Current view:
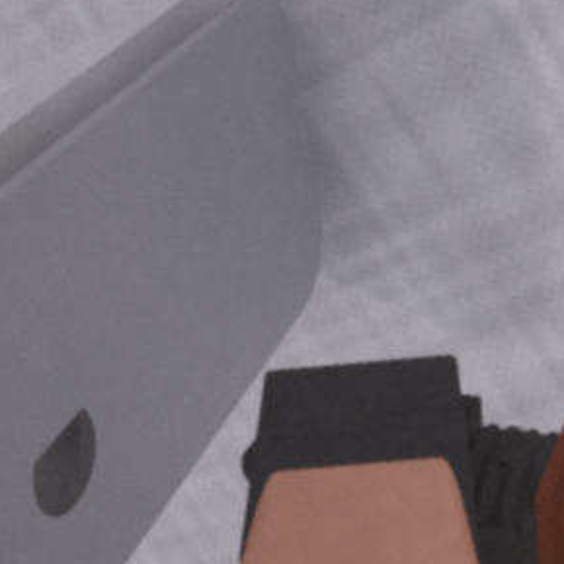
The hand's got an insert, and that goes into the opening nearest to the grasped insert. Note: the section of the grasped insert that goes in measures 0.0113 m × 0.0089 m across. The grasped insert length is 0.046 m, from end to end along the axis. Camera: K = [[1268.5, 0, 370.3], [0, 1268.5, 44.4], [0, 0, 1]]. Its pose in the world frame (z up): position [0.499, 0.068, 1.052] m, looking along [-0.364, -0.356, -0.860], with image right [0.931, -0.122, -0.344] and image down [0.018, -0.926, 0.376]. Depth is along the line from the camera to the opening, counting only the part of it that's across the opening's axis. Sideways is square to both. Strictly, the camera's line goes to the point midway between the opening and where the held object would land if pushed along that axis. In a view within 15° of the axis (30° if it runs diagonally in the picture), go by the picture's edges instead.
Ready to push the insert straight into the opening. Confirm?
Not yet. Twist the insert 6° anticlockwise, as seen from its rear end. Shift the insert 3.5 mm toward the bottom of the picture and 3.3 mm toward the viewer. Then push it straight in.

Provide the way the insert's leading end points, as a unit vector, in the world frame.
[-1.00, 0.00, 0.00]

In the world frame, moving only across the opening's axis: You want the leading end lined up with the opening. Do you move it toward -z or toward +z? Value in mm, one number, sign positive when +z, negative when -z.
4.8

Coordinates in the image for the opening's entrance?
(65, 460)

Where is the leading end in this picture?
(251, 455)

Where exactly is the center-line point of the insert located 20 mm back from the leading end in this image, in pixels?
(424, 482)

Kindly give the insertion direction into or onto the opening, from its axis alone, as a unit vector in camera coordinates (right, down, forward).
[-0.93, -0.02, 0.36]

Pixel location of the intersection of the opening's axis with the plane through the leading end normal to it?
(232, 487)

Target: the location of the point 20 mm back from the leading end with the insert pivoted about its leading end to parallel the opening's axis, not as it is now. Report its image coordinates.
(424, 482)

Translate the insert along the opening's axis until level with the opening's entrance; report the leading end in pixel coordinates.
(88, 431)
